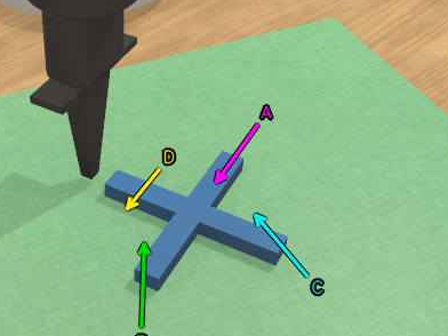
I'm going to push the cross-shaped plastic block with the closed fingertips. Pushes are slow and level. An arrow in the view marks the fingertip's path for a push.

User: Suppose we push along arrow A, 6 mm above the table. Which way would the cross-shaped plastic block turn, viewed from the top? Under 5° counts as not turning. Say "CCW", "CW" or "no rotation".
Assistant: no rotation
